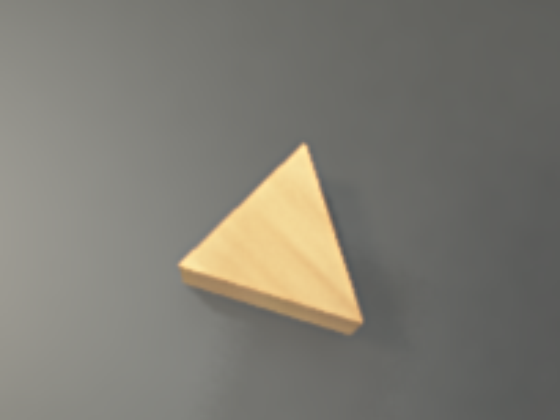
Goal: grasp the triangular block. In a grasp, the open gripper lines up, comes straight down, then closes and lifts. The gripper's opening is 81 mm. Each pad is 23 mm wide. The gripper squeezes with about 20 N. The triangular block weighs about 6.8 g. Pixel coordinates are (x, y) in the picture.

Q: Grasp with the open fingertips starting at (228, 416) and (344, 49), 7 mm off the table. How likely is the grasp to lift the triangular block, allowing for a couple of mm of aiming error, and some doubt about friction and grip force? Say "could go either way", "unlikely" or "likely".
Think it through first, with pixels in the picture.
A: Way in: clear.
The fingers overlap it by 13 mm from their tips.
Width at the pads: 29 mm
Once gripped, the pads press on it head-on.
Weight: about 6.8 g
Center of mass: (279, 253), 3 mm horizontally from the middle of where it's gripped
The pads can hold that.
Answer: likely
